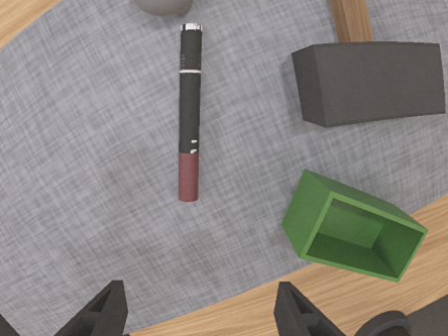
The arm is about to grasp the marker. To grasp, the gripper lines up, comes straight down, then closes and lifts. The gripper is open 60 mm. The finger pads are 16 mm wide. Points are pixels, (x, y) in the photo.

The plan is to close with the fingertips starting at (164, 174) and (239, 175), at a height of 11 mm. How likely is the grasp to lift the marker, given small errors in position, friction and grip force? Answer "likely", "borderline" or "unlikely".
borderline
